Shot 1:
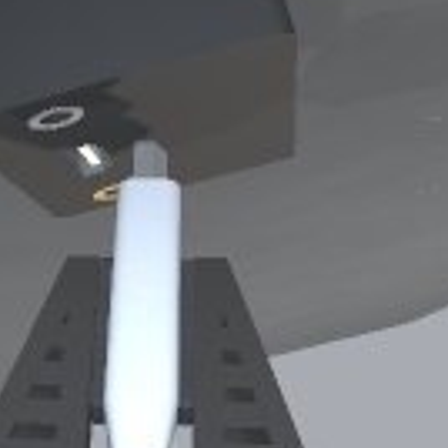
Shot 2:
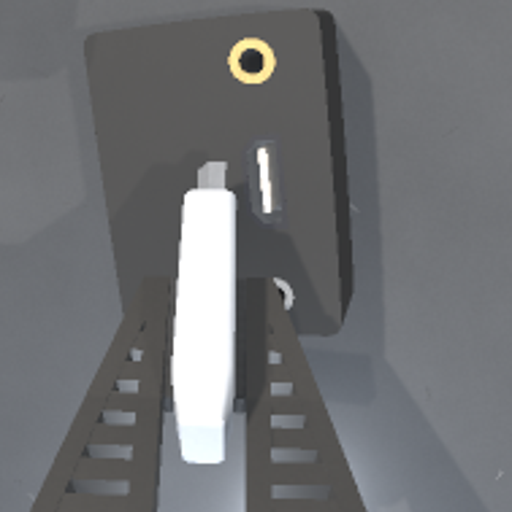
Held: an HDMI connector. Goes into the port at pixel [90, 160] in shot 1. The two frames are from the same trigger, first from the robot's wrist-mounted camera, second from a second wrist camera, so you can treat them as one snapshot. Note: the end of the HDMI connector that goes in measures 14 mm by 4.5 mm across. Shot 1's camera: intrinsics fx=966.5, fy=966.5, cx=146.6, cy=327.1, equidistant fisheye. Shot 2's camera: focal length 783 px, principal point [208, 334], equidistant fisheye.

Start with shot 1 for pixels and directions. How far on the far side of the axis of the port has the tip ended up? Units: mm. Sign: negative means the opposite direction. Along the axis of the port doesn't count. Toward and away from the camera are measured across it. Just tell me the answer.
-1

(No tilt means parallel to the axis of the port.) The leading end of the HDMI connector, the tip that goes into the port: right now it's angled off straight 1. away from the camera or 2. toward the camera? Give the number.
1

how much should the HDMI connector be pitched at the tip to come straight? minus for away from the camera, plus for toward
+31°

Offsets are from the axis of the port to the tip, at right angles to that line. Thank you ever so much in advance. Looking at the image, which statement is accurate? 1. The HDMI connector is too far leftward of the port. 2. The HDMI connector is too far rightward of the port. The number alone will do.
2

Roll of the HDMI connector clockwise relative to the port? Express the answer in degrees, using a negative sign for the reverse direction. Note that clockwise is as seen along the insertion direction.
11

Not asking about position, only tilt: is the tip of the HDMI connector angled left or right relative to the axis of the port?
Right

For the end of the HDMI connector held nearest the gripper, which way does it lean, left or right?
left

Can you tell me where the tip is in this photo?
[151, 177]

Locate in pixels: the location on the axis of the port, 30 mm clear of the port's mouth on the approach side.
[139, 363]

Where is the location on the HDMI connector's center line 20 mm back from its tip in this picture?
[147, 288]

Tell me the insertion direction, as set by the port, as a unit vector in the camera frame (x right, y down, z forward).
[-0.23, -0.97, 0.11]

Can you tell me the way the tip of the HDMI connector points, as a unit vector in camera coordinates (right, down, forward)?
[0.03, -0.81, 0.59]

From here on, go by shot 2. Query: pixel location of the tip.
[212, 190]

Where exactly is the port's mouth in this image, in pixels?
[263, 182]

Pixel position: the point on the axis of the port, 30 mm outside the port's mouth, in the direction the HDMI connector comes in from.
[215, 227]

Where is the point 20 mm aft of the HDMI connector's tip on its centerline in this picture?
[208, 280]

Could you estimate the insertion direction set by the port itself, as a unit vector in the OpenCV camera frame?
[0.28, -0.39, 0.88]

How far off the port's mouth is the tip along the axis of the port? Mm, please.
5 mm

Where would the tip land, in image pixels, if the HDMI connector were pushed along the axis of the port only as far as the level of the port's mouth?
[220, 184]

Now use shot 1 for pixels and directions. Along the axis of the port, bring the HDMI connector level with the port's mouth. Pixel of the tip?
[143, 145]
